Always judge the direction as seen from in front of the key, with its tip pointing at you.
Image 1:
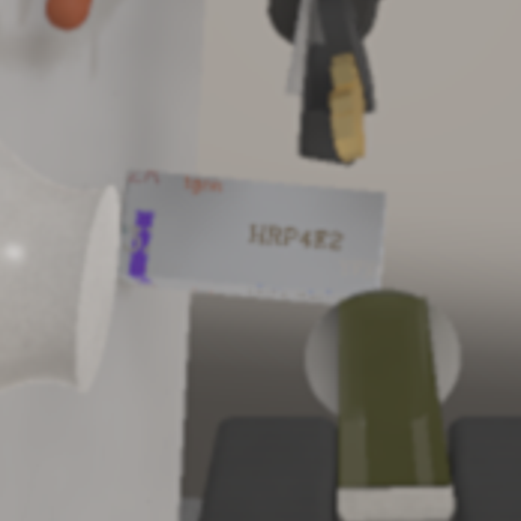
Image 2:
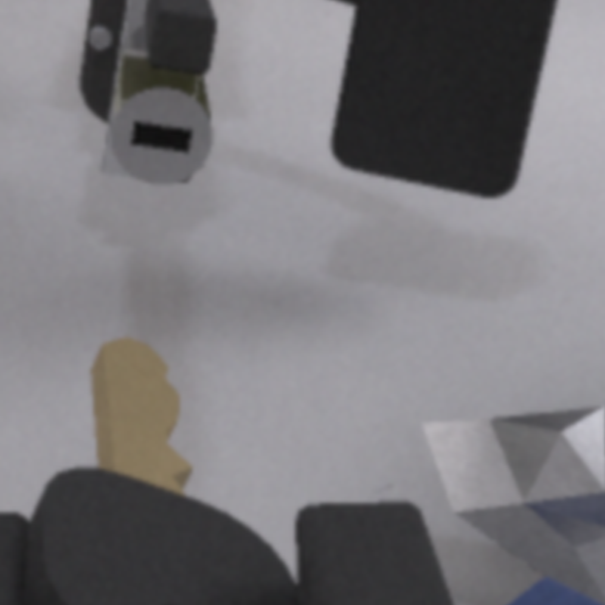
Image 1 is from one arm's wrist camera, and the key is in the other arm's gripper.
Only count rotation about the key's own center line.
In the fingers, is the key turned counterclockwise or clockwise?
Counterclockwise
